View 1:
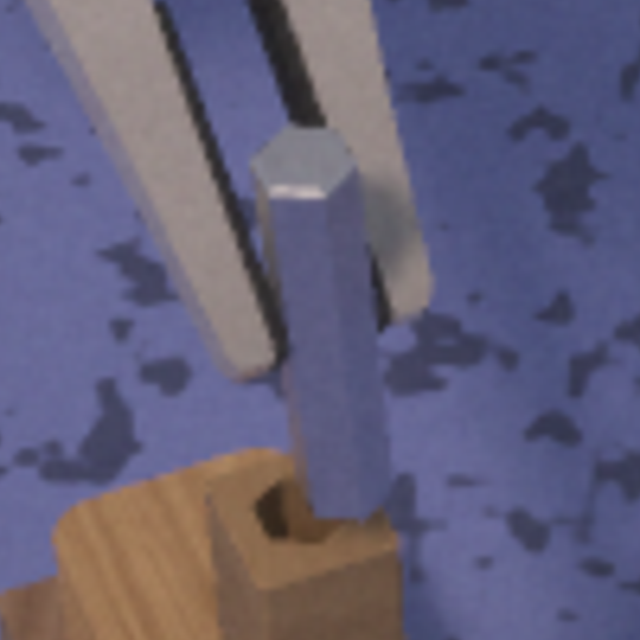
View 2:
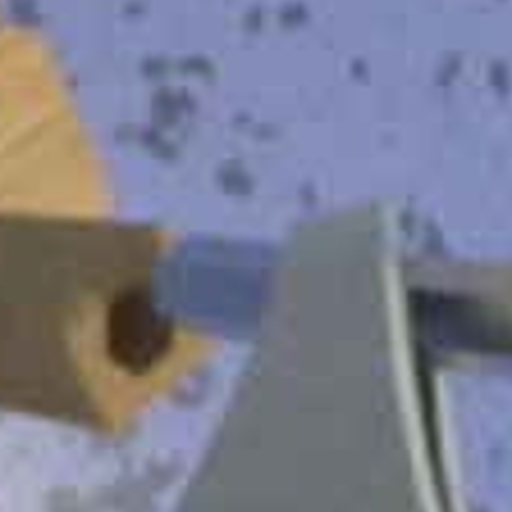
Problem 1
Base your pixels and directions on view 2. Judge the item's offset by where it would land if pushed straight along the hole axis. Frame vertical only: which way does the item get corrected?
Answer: Toward the bottom

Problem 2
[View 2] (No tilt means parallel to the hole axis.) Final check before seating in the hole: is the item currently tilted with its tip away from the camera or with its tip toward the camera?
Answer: It is tilted with its tip 4° toward the camera.
